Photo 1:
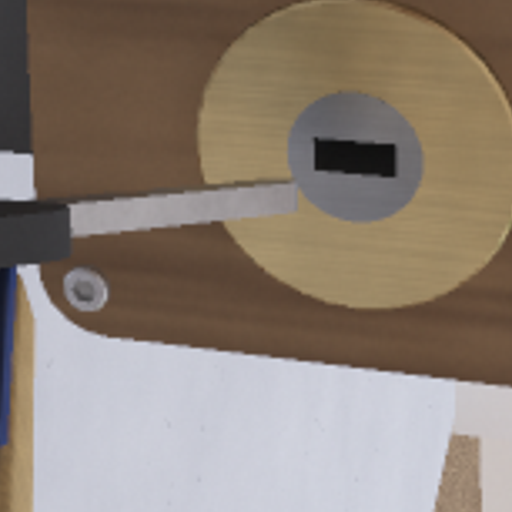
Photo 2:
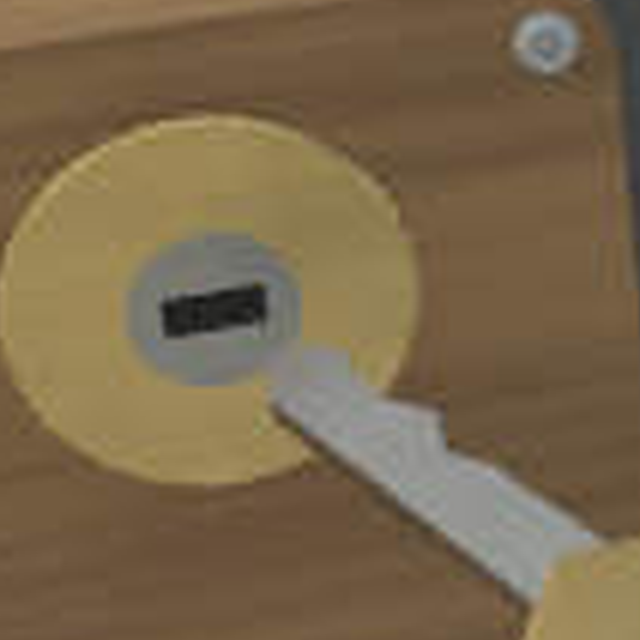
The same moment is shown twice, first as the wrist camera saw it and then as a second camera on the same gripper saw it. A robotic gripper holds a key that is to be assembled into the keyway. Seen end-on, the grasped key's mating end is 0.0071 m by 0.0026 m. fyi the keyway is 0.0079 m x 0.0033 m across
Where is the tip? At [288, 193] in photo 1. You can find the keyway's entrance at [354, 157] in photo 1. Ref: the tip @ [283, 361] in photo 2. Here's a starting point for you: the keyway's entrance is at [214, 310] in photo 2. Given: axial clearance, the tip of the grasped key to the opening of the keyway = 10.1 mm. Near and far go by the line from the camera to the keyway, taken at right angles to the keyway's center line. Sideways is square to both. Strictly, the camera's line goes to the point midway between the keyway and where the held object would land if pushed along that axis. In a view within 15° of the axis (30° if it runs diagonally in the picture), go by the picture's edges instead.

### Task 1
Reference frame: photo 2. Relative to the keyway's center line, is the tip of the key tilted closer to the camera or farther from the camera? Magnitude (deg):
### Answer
Closer, 16 degrees
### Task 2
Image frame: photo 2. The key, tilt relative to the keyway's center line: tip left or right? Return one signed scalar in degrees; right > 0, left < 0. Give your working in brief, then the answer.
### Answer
Tip at [283, 361]
20 mm back along its center line: [466, 500]
If it were straight, that would be at [319, 499]
The difference has a component of 146.4 px right
At about 15.05 px/mm, that's 146.4 / 15.05 = 9.7 mm
Its rear end leans asin(9.7 / 20) = 29° that way, so its tip points left
Final answer: -29
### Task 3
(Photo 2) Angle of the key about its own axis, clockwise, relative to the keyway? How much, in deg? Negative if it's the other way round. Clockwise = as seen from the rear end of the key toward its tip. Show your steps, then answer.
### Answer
Across its tip, its midline runs from [272, 370] to [294, 353]
Matched to the keyway, that would run from [271, 368] to [295, 355]
So it's rolled about 10° counterclockwise
Final answer: -10
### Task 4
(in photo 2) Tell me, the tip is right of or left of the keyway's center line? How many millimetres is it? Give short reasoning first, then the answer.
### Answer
Tip at [283, 361], keyway at [214, 310]
Gap along the axis ≈ 10.1 mm
Pushed straight in, it lands at [267, 301]
Its miss has a component of 53.9 px right
Scale that way ≈ 13.43 px/mm
Offset = 53.9 / 13.43 = 4.0 mm
Final answer: Right, 4.0 mm
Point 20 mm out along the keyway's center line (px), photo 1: [308, 242]
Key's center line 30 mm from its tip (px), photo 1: [37, 219]
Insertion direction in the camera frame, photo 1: [0.32, -0.22, 0.92]
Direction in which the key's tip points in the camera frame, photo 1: [0.75, 0.05, 0.66]
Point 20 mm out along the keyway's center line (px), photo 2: [241, 437]
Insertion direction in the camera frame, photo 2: [-0.32, -0.44, 0.84]
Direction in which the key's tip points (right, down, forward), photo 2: [-0.75, -0.47, 0.46]
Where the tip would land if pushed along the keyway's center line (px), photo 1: [313, 153]
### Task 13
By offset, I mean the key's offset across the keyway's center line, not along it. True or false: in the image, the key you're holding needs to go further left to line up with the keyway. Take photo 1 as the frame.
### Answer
False
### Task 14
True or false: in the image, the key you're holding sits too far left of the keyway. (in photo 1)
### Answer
True
